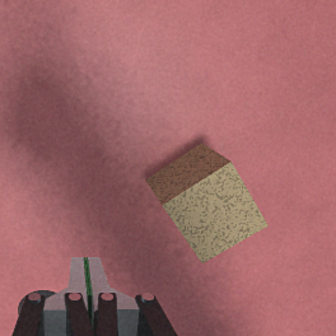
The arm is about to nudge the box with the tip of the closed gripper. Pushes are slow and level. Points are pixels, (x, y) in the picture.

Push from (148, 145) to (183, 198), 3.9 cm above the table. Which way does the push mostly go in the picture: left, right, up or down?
down

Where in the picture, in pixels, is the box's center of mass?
(201, 201)

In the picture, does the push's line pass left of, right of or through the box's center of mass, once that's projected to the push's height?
Left of it

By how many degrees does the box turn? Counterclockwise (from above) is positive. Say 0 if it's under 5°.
18
